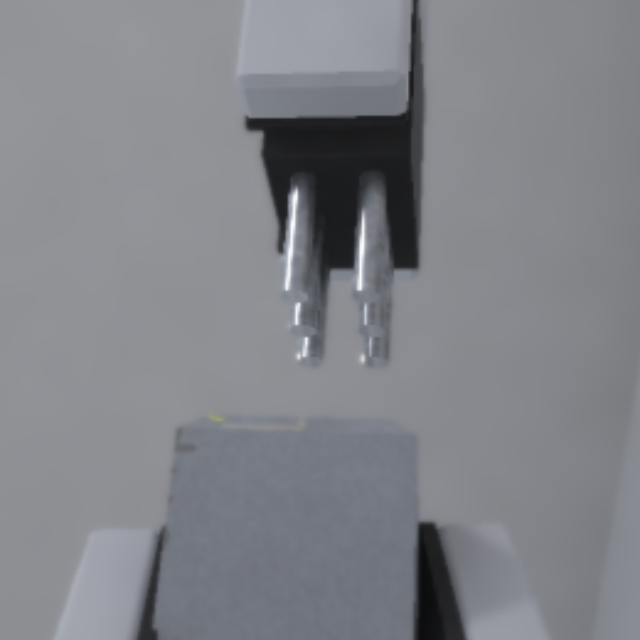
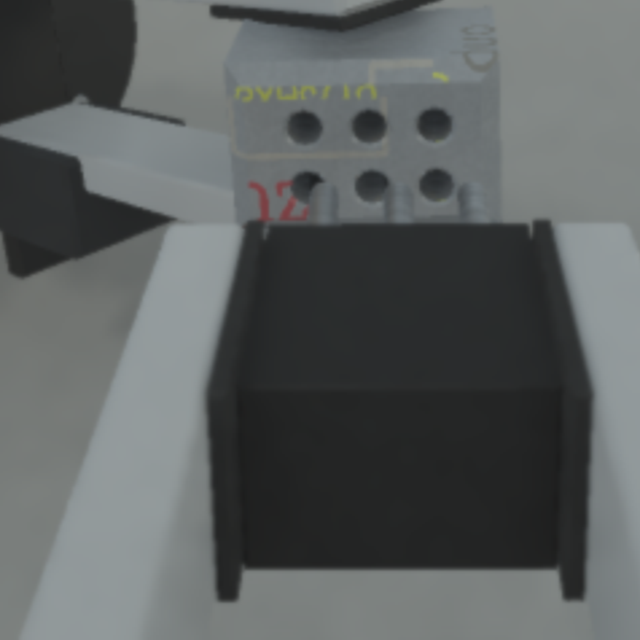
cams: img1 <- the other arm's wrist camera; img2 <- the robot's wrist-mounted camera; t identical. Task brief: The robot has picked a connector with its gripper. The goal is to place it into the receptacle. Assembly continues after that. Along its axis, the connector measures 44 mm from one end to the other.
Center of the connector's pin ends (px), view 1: (337, 331)
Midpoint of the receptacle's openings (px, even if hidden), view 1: (321, 472)
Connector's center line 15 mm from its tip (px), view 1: (344, 222)
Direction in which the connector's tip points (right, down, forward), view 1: [-0.09, 0.88, -0.47]
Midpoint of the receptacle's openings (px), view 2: (370, 158)
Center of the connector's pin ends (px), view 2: (398, 228)
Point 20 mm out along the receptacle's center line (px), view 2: (361, 231)
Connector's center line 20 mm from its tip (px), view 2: (398, 323)
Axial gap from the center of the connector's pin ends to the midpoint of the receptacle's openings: 18.7 mm
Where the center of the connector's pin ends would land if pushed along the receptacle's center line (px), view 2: (402, 161)
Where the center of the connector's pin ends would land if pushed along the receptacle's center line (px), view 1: (328, 485)
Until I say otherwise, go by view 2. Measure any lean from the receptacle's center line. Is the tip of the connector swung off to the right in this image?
No.
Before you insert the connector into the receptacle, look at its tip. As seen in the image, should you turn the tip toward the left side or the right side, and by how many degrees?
The right side, 2 degrees
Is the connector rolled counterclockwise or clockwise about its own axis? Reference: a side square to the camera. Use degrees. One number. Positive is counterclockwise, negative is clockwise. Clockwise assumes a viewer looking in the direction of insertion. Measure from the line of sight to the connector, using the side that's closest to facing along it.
0
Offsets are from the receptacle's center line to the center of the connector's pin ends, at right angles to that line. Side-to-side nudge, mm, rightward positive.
-3.9 mm
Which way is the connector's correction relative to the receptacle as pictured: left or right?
Left
